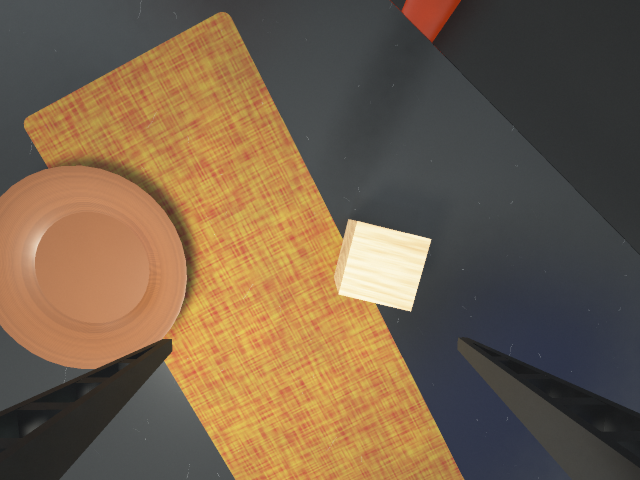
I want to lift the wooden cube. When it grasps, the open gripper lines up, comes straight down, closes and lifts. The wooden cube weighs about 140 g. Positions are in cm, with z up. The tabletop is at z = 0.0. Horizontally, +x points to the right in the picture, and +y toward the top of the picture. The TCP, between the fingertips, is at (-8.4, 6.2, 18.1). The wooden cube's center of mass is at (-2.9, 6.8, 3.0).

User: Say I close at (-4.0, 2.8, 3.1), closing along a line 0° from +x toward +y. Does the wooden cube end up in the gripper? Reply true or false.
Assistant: false
